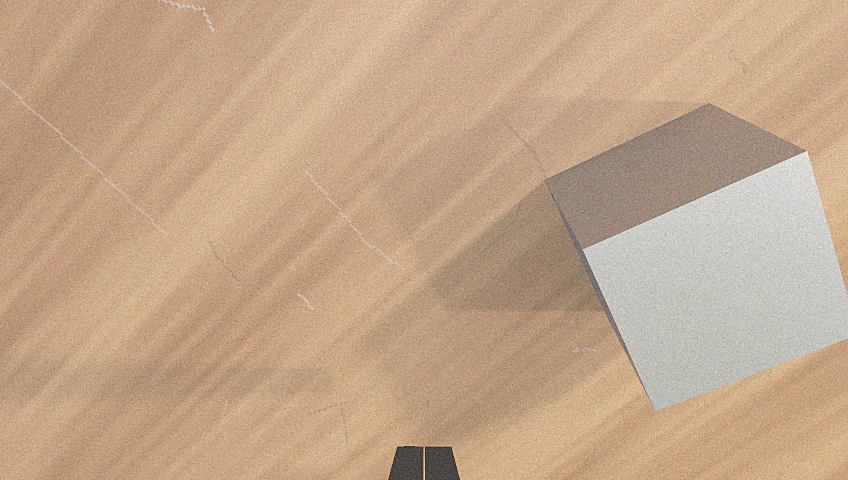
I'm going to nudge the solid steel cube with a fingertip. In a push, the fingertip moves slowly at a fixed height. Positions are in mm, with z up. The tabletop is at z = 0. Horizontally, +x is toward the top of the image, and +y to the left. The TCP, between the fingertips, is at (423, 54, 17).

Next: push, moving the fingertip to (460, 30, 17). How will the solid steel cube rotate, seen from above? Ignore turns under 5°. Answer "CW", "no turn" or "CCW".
CW

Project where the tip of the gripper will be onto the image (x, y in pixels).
(648, 193)
